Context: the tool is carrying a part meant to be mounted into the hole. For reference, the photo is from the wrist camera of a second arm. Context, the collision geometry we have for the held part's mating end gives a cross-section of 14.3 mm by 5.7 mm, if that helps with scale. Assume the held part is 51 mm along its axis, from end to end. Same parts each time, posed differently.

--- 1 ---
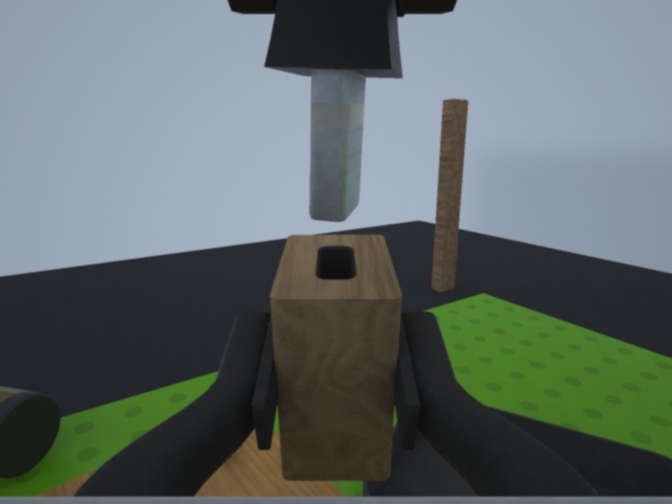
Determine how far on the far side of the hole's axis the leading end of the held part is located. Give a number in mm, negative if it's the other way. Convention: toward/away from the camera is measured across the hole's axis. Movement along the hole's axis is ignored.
-5.0

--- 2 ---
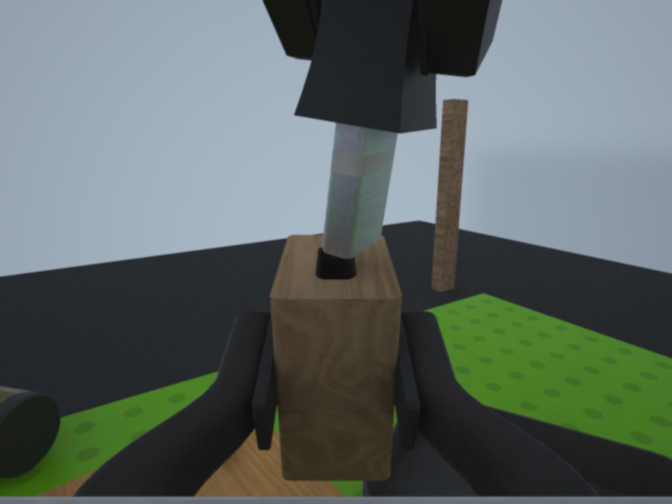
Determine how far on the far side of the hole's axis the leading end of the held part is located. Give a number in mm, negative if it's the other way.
-2.2

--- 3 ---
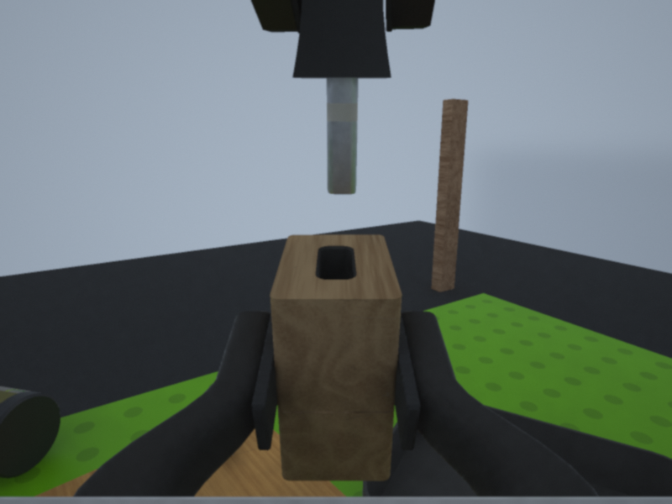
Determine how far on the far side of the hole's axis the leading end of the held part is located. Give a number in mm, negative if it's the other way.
14.9

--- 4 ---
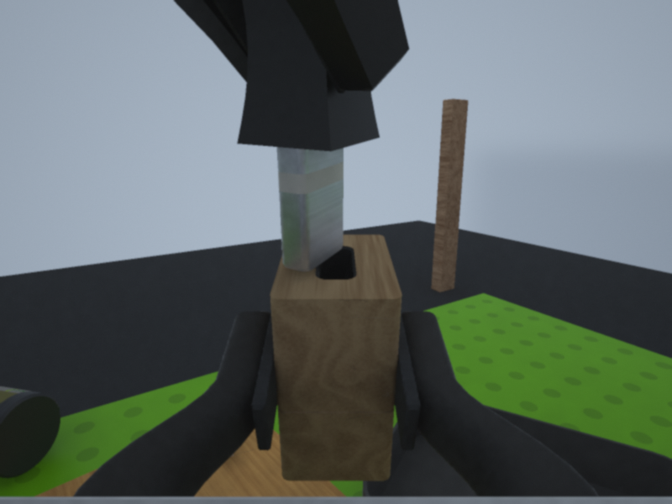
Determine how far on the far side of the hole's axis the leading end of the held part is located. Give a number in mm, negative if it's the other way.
0.2

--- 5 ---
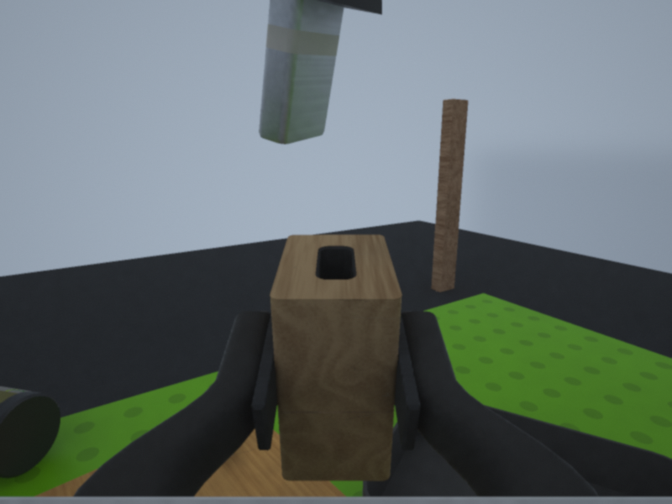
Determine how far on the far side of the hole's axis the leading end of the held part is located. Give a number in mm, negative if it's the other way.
5.2

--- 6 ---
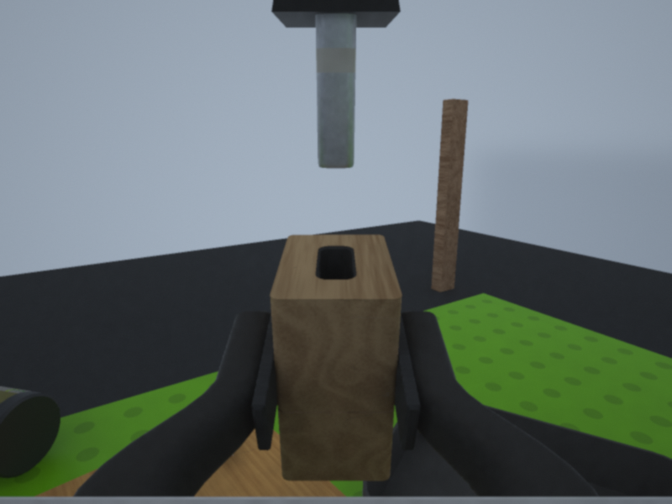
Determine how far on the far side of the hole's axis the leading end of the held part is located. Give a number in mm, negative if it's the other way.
0.0

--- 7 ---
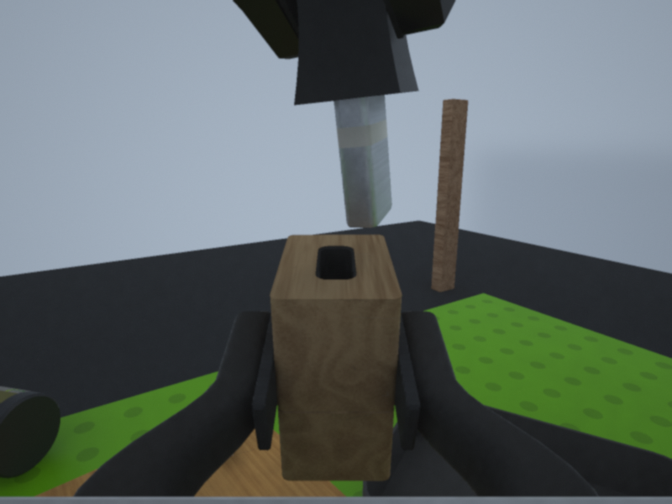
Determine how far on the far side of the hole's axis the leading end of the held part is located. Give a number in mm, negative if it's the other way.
3.4

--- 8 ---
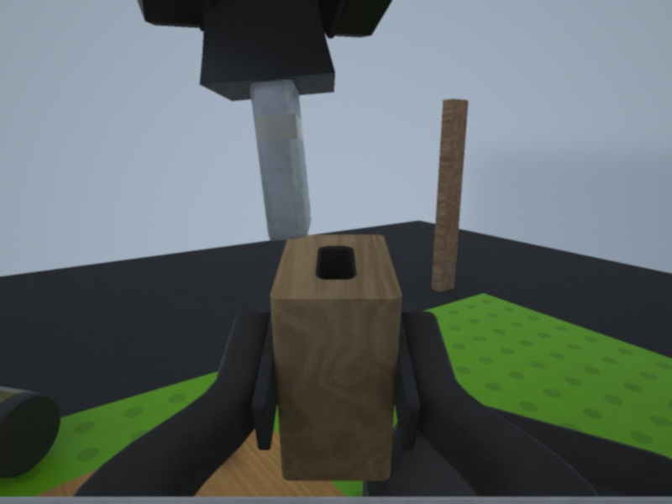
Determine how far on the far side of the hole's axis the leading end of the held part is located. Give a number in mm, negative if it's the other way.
-9.3
